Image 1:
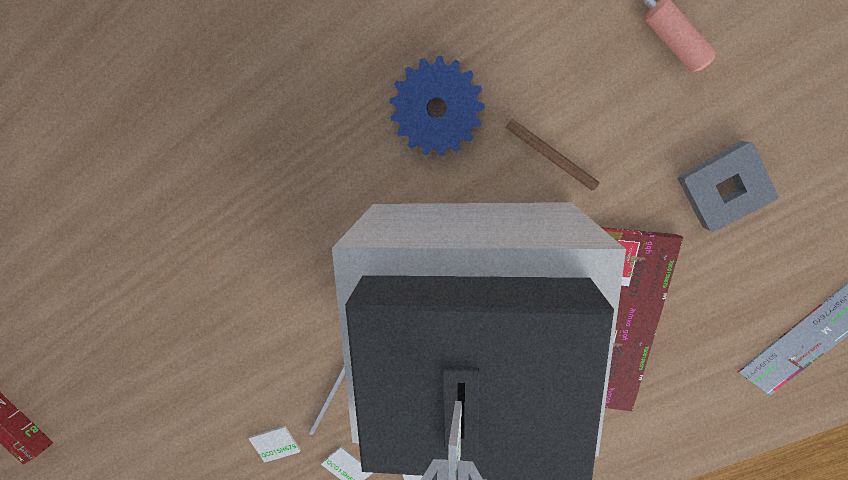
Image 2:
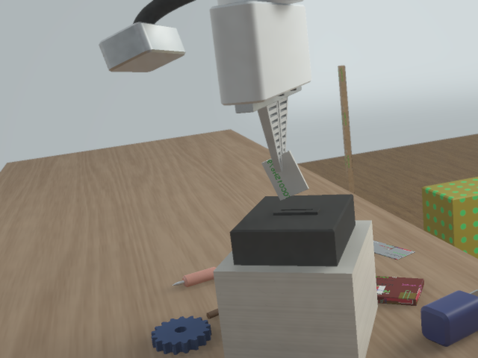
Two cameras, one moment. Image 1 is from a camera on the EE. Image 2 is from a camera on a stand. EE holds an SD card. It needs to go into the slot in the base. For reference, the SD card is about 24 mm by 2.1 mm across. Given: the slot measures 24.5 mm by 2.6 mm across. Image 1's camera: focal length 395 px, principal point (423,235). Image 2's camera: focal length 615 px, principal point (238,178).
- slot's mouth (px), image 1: (461,411)
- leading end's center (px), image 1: (457,437)
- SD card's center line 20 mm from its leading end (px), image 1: (454,470)
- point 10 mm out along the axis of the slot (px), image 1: (460,433)
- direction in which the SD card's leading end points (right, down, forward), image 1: [0.13, 0.06, 0.99]
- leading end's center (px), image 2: (294,194)
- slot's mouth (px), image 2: (296,209)
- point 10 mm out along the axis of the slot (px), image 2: (295,197)
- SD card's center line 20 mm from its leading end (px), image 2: (282,170)
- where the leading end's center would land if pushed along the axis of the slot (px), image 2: (296,210)
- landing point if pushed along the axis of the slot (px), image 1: (457,411)
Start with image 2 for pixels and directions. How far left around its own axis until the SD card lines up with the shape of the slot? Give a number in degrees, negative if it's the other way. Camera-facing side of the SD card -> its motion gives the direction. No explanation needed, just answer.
-1.0
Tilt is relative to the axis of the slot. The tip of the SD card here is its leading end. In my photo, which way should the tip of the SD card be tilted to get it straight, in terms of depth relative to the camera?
Away from the camera
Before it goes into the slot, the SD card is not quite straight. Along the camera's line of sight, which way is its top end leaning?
Away from the camera
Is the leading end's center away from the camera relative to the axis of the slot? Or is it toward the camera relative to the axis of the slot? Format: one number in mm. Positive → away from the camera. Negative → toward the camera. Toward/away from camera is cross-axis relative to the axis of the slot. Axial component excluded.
-1
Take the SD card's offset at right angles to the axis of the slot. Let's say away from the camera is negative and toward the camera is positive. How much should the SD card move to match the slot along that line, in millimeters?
-1 mm
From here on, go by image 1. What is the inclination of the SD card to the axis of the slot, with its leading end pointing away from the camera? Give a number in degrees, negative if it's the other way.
+21.0
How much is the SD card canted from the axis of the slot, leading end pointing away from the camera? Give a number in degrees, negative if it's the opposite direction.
+21.0
